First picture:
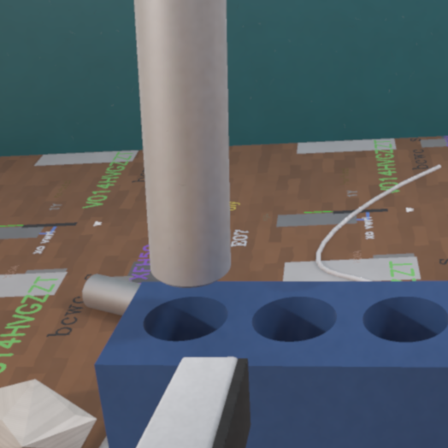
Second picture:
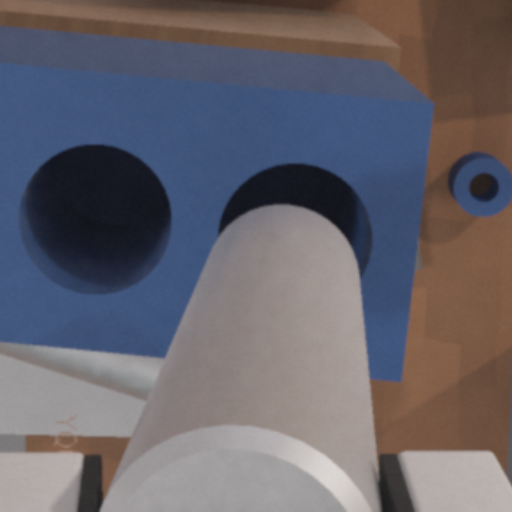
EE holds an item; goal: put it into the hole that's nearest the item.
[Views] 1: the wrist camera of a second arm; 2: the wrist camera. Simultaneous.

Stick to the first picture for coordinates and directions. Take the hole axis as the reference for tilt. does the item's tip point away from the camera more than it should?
yes
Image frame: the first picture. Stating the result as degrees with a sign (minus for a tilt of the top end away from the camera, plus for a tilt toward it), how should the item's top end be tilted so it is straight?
-3°
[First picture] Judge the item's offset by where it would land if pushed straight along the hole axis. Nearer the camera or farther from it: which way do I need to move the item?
Nearer the camera.
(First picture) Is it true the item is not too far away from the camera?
No
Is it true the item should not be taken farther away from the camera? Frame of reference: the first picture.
Yes
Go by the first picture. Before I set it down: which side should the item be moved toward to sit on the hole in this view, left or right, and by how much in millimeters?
Left, 3.4 millimeters
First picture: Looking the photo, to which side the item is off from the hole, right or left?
Right
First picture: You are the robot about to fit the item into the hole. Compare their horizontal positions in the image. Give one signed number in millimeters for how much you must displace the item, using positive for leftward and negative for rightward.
+3.4 mm
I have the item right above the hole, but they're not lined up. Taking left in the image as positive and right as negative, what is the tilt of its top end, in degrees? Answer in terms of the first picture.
-4°
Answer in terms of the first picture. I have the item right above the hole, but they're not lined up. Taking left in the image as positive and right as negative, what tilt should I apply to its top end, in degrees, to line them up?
4°
